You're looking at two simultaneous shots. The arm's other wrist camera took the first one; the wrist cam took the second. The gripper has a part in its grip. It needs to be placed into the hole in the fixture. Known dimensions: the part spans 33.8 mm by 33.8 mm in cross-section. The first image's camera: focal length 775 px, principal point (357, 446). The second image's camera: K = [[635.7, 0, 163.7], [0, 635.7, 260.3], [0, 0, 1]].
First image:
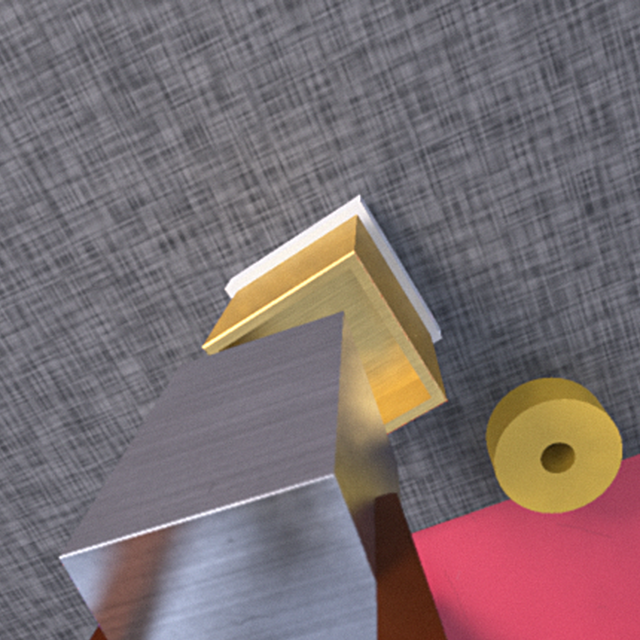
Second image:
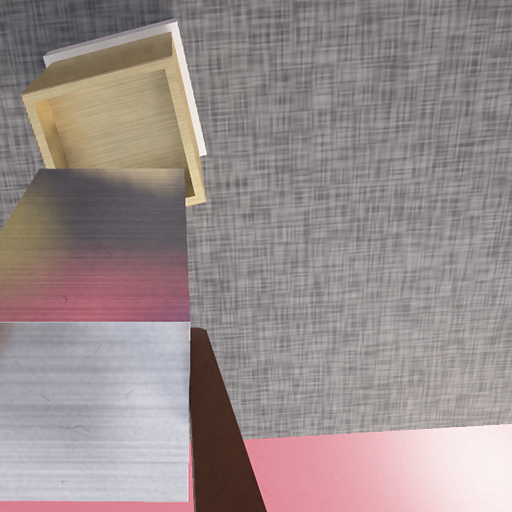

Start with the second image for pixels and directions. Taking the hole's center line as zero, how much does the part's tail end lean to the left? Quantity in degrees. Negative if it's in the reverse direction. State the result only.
1
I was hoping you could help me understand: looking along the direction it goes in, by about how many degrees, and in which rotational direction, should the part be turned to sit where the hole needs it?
13° counterclockwise
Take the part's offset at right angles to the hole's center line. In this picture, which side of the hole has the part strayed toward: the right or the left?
It has strayed toward the right.
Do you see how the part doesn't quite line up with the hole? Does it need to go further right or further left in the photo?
It needs to go further left.
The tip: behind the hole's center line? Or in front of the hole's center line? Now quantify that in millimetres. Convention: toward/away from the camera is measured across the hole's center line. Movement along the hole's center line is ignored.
behind, 7.6 mm
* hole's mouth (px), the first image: (326, 374)
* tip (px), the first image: (291, 415)
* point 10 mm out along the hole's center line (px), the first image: (324, 388)
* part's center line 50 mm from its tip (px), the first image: (264, 551)
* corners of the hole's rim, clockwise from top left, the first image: (218, 351), (350, 268), (431, 397), (305, 469)
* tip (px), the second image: (114, 234)
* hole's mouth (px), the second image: (116, 150)
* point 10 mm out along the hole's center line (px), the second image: (114, 160)
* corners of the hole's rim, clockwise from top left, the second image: (33, 102), (164, 68), (195, 195), (74, 223)
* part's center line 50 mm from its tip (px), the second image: (90, 351)
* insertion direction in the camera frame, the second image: [0.00, -0.44, 0.90]
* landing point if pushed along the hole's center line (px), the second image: (125, 177)
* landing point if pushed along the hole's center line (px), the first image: (306, 347)
